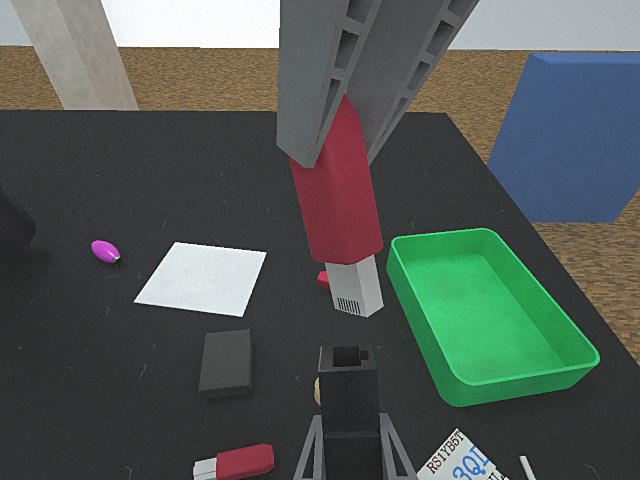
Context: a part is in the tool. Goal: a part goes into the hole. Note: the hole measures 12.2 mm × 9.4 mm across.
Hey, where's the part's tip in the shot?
[358, 308]
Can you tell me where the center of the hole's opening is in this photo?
[346, 355]
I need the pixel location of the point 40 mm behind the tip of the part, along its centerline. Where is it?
[327, 156]
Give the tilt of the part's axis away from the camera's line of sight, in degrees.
65 degrees
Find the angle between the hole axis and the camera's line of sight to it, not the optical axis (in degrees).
66 degrees
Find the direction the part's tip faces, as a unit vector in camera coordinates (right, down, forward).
[0.22, 0.95, 0.21]
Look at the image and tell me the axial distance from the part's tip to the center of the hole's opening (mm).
12.4 mm
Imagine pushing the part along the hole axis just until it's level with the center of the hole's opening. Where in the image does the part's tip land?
[361, 353]
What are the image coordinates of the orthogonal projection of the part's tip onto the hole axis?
[343, 310]
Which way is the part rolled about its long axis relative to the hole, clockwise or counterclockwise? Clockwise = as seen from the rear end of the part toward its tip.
counterclockwise
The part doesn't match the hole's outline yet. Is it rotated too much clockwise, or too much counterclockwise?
It's rotated too much counterclockwise.
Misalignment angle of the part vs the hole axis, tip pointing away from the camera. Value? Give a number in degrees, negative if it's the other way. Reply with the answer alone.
8
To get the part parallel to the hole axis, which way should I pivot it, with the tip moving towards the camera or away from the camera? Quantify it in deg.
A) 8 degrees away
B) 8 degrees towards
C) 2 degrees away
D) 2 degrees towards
B
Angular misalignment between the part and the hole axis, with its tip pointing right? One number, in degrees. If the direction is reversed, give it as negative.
8
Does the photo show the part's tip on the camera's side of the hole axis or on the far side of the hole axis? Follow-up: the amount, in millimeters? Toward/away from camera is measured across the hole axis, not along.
far side, 1.2 mm
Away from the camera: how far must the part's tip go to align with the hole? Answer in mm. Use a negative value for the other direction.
-1.2
